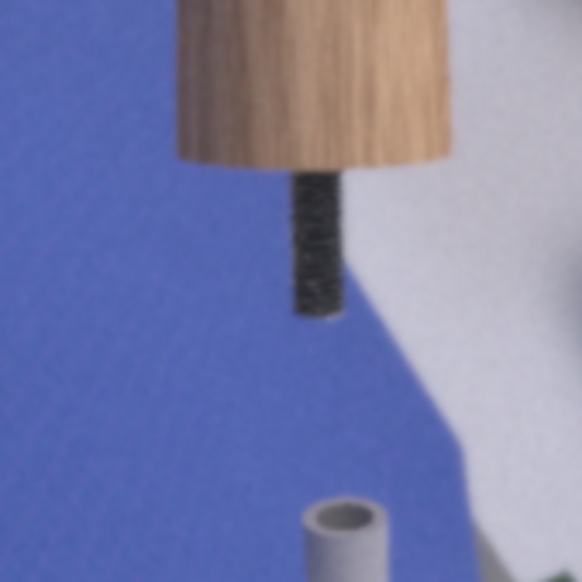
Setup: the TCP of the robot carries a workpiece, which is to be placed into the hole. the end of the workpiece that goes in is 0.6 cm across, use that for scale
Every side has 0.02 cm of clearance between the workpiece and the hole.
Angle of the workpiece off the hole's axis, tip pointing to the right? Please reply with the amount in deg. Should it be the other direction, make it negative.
-1

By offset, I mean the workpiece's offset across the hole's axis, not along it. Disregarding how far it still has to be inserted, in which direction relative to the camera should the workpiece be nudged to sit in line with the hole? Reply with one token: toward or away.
toward

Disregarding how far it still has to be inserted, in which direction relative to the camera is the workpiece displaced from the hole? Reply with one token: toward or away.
away

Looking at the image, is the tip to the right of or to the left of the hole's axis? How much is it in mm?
Left, 2 mm

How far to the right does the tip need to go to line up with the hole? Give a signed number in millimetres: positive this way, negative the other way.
2

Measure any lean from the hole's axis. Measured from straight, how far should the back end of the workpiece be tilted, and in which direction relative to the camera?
3°, toward the camera

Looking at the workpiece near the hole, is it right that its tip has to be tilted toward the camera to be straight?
No
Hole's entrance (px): [345, 517]
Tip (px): [318, 313]
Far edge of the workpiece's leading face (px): [318, 306]
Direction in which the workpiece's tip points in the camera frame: [0.00, 0.96, 0.27]
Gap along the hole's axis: 23 mm
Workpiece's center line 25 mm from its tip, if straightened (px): [309, 69]
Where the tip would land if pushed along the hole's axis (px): [325, 507]
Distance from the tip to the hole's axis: 3 mm
